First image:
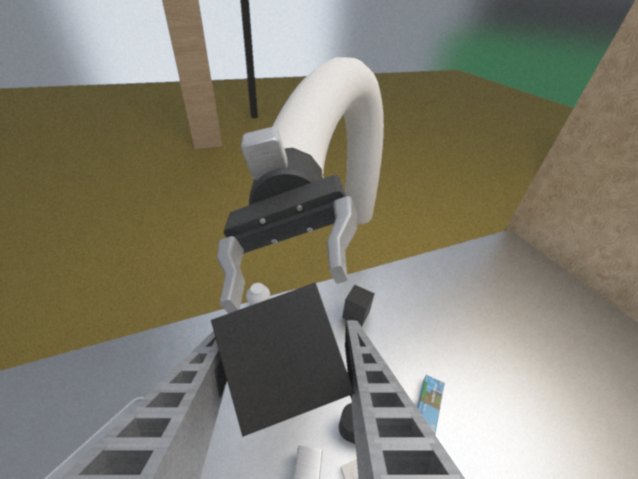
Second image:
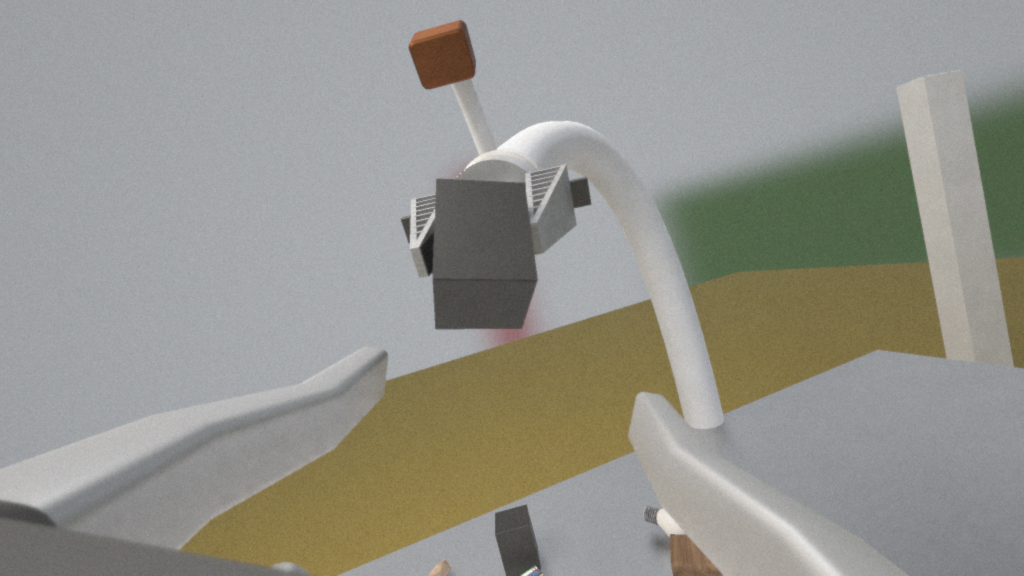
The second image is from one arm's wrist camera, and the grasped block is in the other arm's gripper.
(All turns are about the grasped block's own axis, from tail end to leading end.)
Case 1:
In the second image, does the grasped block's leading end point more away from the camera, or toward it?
toward

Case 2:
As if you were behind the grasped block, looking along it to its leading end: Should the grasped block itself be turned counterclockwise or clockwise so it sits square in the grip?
clockwise

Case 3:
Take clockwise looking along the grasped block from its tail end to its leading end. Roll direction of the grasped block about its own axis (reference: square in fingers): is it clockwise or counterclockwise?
counterclockwise

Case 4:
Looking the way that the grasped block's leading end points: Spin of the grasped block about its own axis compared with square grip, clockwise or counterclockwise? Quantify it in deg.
20 deg counterclockwise
